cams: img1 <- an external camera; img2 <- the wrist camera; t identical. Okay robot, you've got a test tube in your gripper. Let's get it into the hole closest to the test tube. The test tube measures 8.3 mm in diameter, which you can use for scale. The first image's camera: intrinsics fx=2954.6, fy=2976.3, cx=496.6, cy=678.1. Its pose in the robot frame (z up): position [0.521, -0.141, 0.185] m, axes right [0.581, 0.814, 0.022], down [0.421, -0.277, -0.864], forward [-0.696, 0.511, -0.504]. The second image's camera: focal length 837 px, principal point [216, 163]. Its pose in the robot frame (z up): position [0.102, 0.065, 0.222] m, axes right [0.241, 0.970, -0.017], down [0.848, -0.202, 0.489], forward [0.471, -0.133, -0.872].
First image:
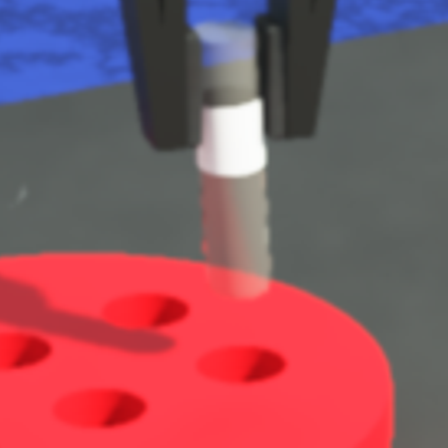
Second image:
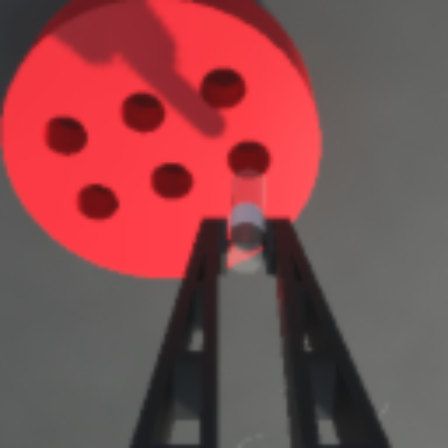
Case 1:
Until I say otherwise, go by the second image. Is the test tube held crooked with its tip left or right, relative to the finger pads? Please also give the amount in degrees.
Right, 3.3°
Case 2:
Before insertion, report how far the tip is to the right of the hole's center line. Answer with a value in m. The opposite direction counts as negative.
-0.0002
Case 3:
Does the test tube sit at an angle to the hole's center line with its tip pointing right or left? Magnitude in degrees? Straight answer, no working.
Right, 2.3°
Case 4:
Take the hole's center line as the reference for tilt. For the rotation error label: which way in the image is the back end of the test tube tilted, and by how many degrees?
Left, 2.3°
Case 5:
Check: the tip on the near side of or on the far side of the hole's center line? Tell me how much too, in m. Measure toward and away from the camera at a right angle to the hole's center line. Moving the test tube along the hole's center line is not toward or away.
Far side, 0.0003 m
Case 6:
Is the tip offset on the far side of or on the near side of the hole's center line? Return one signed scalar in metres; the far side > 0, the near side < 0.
0.0003
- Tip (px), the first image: [239, 287]
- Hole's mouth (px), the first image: [241, 364]
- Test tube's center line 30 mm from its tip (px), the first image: [224, 65]
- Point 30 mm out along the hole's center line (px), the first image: [236, 147]
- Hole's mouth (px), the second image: [248, 160]
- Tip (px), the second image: [248, 181]
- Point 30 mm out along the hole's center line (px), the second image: [250, 220]
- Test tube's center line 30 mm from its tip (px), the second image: [245, 247]
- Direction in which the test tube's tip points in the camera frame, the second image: [0.06, -0.49, 0.87]
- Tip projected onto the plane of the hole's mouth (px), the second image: [248, 161]
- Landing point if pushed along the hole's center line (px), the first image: [241, 365]
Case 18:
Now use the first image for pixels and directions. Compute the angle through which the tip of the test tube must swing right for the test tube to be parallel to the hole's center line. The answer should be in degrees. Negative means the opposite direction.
-2.2
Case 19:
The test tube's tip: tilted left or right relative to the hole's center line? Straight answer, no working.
Right
